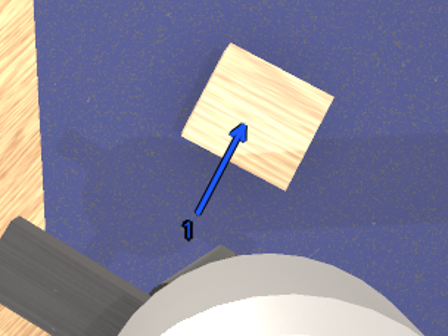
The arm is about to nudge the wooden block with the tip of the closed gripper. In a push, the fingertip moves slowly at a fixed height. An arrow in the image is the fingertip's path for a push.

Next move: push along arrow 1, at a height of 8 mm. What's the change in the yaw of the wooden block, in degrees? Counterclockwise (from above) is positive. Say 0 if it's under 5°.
0
